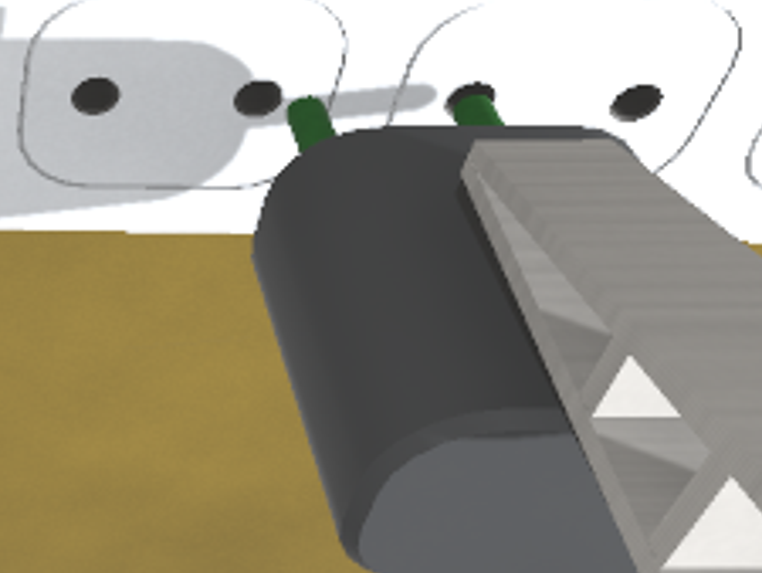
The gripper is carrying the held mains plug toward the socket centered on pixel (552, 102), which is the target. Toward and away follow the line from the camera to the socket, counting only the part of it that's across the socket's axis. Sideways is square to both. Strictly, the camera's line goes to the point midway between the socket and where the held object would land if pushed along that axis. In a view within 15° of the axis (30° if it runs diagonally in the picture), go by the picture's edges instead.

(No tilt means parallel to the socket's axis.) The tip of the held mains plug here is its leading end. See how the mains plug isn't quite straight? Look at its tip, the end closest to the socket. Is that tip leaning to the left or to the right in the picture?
Left
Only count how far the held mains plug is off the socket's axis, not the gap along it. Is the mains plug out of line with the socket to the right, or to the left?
left
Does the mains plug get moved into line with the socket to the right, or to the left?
right
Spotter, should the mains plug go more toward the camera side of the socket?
No
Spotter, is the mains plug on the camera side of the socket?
Yes
